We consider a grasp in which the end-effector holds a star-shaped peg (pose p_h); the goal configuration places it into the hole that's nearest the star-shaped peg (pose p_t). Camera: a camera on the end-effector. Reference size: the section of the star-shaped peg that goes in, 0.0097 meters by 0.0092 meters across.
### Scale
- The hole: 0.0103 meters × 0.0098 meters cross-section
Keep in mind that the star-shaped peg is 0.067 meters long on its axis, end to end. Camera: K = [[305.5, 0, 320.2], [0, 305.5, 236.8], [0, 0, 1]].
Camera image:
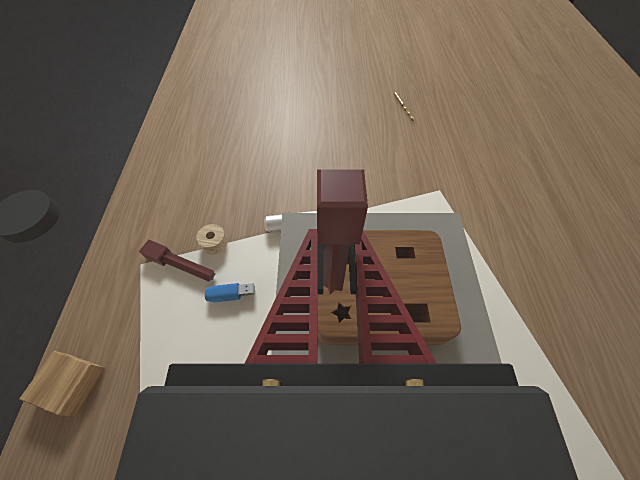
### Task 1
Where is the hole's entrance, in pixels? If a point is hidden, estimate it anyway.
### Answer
[342, 312]
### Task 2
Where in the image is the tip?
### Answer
[332, 284]
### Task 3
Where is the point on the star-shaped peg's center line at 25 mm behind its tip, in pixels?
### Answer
[335, 258]
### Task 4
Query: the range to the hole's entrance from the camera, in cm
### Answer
15.6 cm
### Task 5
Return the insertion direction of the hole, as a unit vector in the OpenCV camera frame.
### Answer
[0.00, 0.51, 0.86]
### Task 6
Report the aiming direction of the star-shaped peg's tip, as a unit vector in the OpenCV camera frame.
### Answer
[0.00, 0.52, 0.85]
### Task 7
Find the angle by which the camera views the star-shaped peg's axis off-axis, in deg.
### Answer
23
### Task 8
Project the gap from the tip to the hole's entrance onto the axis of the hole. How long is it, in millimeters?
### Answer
21 mm
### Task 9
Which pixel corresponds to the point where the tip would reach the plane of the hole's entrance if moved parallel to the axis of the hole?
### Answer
[331, 300]
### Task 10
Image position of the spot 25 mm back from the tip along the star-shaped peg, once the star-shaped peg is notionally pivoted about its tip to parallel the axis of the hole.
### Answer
[335, 259]
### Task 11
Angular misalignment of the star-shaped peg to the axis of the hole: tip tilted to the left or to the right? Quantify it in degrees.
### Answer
0 degrees
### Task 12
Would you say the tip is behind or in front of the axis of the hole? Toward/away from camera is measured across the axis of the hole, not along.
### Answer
Behind
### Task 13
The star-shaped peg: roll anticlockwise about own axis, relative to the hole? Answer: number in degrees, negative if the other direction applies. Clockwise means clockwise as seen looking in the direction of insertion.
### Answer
0
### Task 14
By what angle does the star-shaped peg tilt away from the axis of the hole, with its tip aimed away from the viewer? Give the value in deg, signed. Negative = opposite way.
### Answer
-1
